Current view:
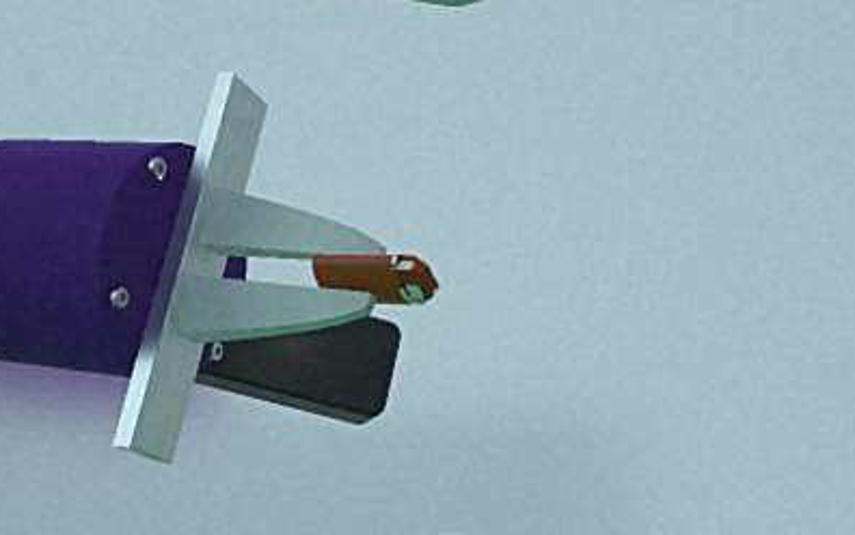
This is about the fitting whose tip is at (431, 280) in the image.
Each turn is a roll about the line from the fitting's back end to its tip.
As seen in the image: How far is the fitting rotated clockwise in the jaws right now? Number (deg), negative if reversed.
26.6
